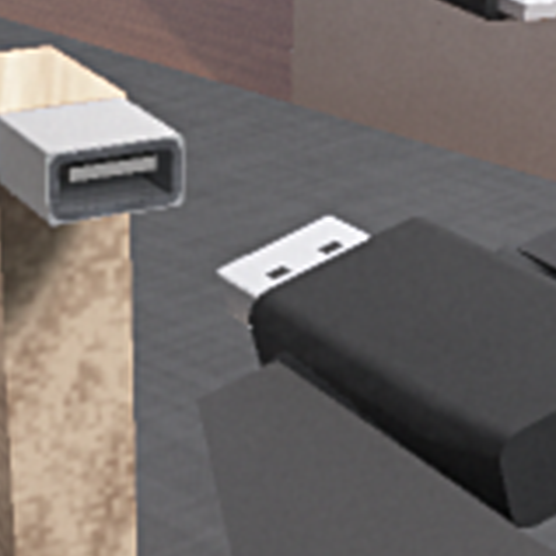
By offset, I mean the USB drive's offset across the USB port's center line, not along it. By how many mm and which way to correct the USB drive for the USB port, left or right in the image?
0.7 mm left

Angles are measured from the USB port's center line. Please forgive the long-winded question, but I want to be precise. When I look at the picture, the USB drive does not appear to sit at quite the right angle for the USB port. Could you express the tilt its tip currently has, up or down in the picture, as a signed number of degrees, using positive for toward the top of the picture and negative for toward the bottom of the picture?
-2°

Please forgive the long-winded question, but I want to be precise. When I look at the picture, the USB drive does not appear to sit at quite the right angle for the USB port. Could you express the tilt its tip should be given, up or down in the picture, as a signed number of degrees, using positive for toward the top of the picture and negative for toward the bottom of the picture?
+2°

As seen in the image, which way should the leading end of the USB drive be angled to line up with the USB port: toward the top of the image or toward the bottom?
top

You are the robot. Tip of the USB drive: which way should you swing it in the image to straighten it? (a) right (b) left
a

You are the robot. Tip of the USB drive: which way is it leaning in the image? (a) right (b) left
b

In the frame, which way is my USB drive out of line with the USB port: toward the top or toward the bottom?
top

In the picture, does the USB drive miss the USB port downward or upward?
It misses upward in the picture.

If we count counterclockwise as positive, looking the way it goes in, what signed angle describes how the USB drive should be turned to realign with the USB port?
-16°

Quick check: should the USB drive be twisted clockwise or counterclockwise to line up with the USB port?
clockwise

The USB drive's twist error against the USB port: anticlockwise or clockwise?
The twist error is anticlockwise.
